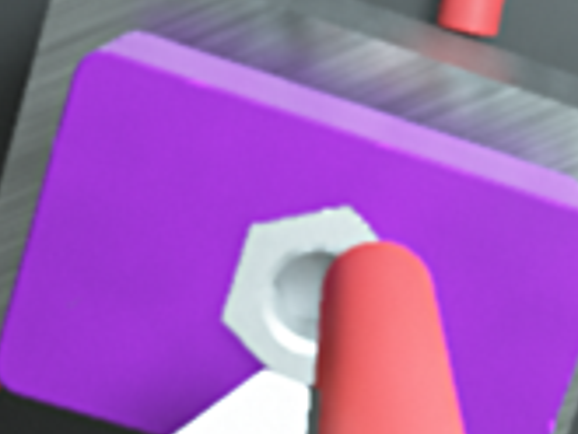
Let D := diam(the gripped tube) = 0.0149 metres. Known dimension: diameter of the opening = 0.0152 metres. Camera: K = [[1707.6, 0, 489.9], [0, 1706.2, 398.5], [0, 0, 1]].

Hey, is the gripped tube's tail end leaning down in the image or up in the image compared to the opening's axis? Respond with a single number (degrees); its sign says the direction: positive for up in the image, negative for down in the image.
-0.2
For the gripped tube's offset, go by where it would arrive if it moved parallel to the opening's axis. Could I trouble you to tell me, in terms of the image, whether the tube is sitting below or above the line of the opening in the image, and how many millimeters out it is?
Above, 10.1 mm
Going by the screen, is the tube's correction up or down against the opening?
The correction is down on the screen.
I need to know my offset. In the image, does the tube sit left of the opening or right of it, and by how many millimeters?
Right of it, 8.7 mm
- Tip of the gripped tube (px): [376, 296]
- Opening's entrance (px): [318, 299]
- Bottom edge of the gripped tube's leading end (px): [377, 350]
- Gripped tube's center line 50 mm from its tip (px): [383, 400]
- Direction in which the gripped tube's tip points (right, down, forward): [-0.08, -0.28, 0.96]
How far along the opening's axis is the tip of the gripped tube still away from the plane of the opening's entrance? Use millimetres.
Unclear when looking along the axis: about 29 to 57 mm. A look from the side would settle it.
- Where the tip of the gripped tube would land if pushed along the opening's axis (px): [372, 235]
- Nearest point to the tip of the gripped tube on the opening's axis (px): [312, 371]
